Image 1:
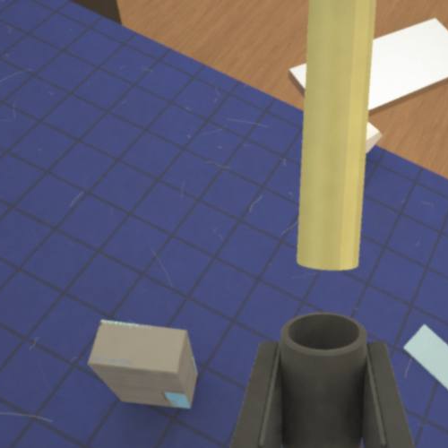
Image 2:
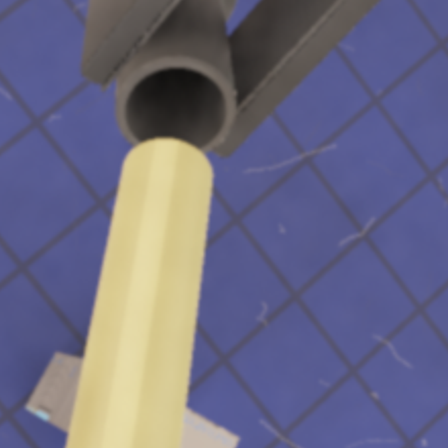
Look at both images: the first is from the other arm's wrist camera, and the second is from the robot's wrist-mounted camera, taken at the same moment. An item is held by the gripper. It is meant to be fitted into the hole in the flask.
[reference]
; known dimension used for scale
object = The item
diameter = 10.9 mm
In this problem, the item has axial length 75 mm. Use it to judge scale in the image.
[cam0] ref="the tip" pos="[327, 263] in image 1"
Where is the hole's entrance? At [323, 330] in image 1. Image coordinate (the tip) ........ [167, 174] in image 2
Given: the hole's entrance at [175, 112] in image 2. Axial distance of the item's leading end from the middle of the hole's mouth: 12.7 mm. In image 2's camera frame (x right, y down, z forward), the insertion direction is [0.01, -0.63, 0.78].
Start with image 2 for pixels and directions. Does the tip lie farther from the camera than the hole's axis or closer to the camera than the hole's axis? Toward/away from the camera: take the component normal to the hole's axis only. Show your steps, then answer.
Image 2: tip at [167, 174], hole at [175, 112]
Image 1: tip at [327, 263], hole at [323, 330]
Let g be the gap along the axis, d the offset away from image 2's camera, and s the offset to the right in image 2
s ≈ -1.3 mm
In image 2 it looks 7.4 mm out along the axis: 0.52 g + 0.85 d + 0.01 s = 7.4
In image 1 it looks 11.9 mm out along the axis: 0.88 g + 0.38 d - 0.3 s = 11.9
Solving: g = 12.7 mm, d = 1.0 mm
So: farther
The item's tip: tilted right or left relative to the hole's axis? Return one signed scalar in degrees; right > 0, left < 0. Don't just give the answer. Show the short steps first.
Tip at [167, 174]
30 mm back along its center line: [137, 362]
If it were straight, that would be at [173, 342]
The difference has a component of 37.5 px left
At about 9.78 px/mm, that's 37.5 / 9.78 = 3.8 mm
Its back end leans asin(3.8 / 30) = 7° that way, so its tip points right
So: 7
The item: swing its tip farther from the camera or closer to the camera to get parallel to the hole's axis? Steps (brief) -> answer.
If it were straight, the item would be seen about 35° from end-on
It's seen about 41° from end-on
Its back end leans 41 - 35 = 6° farther from the camera, so its tip points closer to the camera
So: farther
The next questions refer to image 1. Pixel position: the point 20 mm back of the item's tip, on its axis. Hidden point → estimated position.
[334, 148]
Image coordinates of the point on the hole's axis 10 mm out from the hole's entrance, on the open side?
[324, 280]
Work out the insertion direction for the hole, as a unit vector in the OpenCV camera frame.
[-0.02, 0.95, 0.32]
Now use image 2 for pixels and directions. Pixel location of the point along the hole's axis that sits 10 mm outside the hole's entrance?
[177, 154]
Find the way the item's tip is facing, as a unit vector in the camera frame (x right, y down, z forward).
[0.13, -0.70, 0.70]
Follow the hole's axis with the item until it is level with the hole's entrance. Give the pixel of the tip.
[165, 118]
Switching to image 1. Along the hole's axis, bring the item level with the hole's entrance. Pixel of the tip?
[326, 326]
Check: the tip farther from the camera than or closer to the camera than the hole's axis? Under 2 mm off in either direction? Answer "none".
none
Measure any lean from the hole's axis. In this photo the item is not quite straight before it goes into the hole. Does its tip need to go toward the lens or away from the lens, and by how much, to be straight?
Away from the lens, 9°
